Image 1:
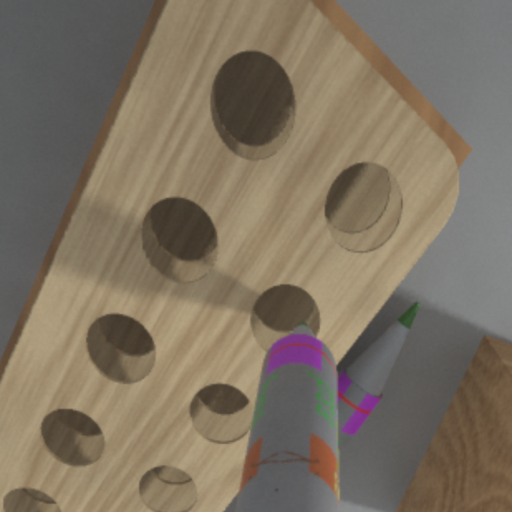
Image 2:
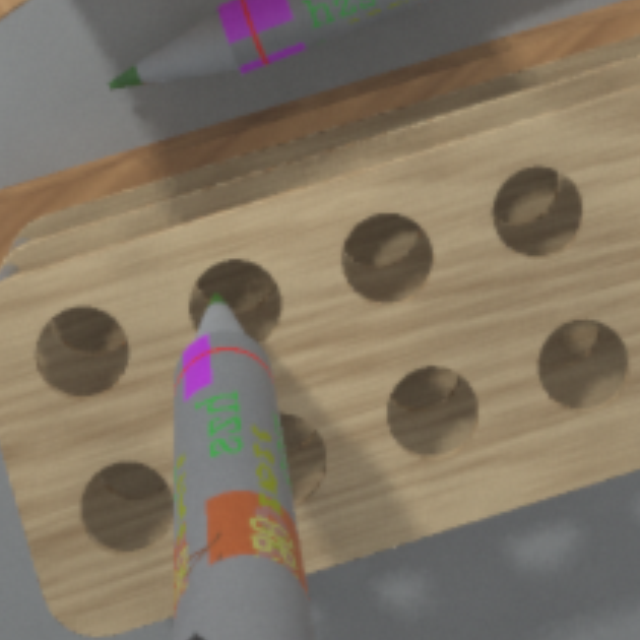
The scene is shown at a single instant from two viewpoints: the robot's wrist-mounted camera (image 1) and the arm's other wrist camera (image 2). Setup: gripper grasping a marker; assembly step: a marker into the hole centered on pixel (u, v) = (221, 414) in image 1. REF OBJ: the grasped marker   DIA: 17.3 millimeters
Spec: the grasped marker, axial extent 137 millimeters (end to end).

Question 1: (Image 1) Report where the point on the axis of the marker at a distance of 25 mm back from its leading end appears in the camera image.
(300, 362)
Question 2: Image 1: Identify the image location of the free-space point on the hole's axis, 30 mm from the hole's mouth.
(217, 467)
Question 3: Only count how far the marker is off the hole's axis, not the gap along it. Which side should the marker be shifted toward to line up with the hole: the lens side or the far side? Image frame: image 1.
the far side
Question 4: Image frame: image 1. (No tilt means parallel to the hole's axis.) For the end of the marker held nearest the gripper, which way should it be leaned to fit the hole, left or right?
right
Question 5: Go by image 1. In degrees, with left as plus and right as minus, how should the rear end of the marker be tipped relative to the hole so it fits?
-4.8°
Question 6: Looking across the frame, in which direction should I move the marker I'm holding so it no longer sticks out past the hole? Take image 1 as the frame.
To the left.
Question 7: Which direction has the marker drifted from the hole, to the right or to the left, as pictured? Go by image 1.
It has drifted to the right.
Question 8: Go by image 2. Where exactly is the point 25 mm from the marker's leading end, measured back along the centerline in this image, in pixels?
(221, 362)
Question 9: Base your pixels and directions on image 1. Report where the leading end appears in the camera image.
(303, 324)
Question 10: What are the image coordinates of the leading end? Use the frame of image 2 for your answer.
(216, 297)
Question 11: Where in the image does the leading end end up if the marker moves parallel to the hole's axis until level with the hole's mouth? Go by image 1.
(302, 321)
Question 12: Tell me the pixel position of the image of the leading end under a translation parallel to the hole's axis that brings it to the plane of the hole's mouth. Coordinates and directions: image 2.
(217, 292)
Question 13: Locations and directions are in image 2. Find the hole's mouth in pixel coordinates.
(387, 259)
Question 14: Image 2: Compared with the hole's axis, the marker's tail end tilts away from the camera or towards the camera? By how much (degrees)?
3.4 deg away
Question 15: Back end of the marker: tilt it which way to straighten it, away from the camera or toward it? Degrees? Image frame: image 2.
Toward the camera, 3.4°
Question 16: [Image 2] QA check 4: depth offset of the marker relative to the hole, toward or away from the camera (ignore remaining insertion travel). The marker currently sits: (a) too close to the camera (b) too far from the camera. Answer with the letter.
b
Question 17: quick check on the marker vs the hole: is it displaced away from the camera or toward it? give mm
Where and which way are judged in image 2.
away from the camera, 2 mm
